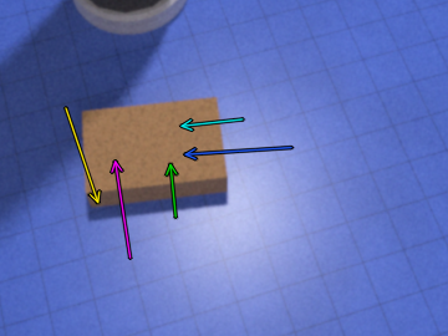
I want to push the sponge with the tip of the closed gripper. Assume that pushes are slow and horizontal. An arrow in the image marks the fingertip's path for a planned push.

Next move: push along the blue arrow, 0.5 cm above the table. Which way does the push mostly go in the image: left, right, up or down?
left

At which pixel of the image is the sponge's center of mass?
(154, 151)

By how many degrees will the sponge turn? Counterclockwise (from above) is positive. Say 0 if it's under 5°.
0
